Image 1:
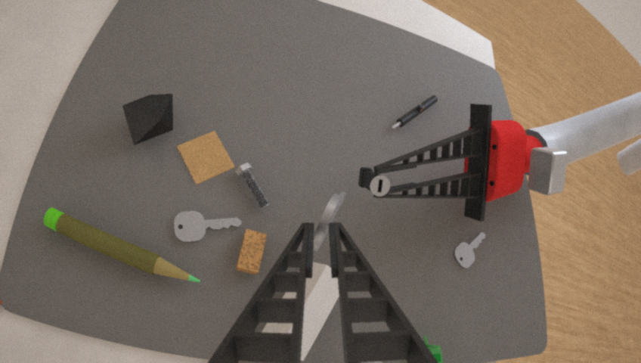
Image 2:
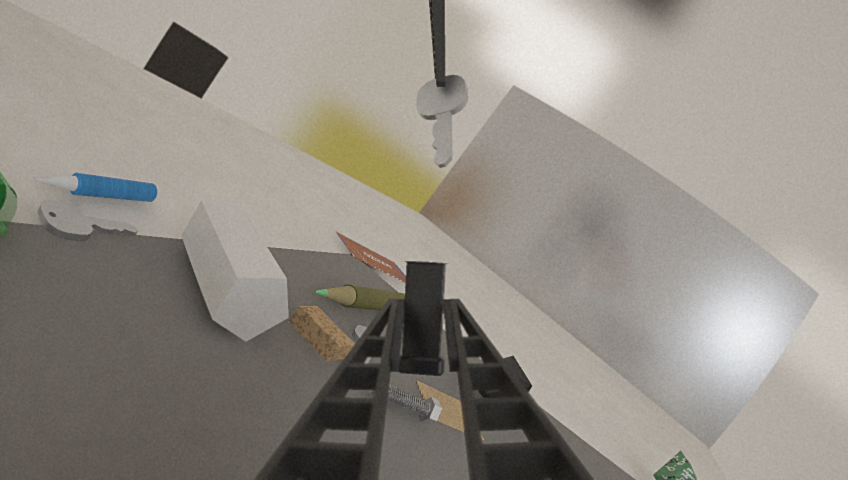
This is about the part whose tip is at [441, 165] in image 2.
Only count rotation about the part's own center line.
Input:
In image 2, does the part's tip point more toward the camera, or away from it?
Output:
Toward

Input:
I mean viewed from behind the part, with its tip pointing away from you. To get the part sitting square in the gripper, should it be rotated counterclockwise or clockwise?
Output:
Counterclockwise

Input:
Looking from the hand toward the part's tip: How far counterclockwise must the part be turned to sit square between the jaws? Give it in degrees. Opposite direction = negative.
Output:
22
